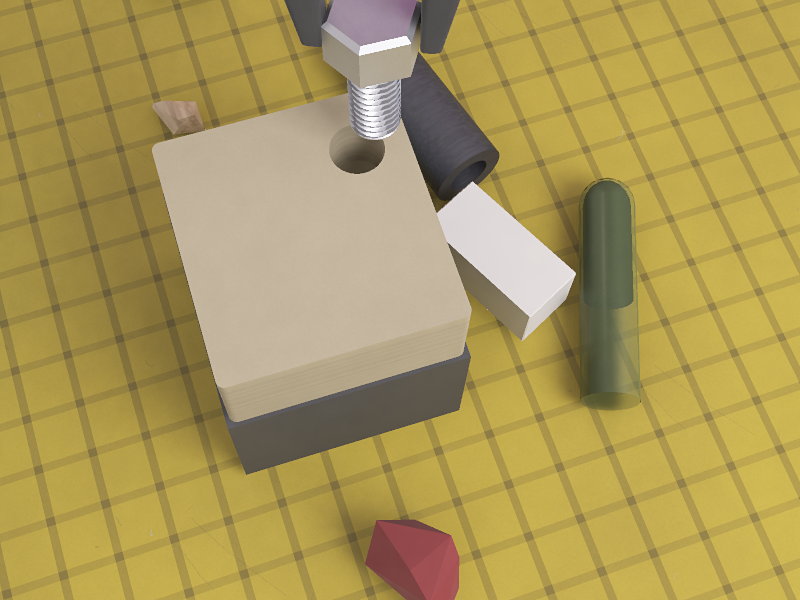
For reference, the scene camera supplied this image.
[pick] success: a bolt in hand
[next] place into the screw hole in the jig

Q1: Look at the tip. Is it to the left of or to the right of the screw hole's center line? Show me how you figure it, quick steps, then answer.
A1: Tip at (375, 120), screw hole at (357, 149)
Gap along the axis ≈ 12.4 mm
Pushed straight in, it lands at (375, 141)
Its miss has a component of 18.3 px to the right
Scale that way ≈ 3.21 px/mm
Offset = 18.3 / 3.21 = 5.7 mm
So: Right
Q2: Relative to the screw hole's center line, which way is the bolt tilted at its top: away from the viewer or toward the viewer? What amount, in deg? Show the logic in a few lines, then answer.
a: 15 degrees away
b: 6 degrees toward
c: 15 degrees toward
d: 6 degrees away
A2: If it were straight, the bolt would be seen about 31° from end-on
It's seen about 37° from end-on
Its top leans 37 - 31 = 6° away from the viewer, so its tip points toward the viewer
So: d
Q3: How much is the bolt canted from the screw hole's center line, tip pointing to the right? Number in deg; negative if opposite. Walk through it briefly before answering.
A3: Tip at (375, 120)
30 mm back along its center line: (373, 55)
If it were straight, that would be at (375, 64)
The difference has a component of 1.8 px to the left
At about 3.57 px/mm, that's 1.8 / 3.57 = 0.5 mm
Its top leans asin(0.5 / 30) = 1° that way, so its tip points to the right
So: 1
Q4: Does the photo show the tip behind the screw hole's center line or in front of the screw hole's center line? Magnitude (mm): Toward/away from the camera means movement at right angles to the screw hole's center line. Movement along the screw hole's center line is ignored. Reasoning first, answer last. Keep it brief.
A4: Tip at (375, 120), screw hole at (357, 149)
Gap along the axis ≈ 12.4 mm
Pushed straight in, it lands at (375, 141)
Its miss has a component of 7.9 px away from the viewer
Scale that way ≈ 2.8 px/mm
Offset = 7.9 / 2.8 = 2.8 mm
So: Behind, 2.8 mm
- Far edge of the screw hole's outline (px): (356, 124)
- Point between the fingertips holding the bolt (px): (373, 36)
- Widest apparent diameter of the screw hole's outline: 56 px
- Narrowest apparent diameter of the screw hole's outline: 49 px
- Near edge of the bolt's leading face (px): (375, 139)
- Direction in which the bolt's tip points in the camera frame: [0.00, 0.48, 0.88]
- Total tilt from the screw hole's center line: 6 degrees
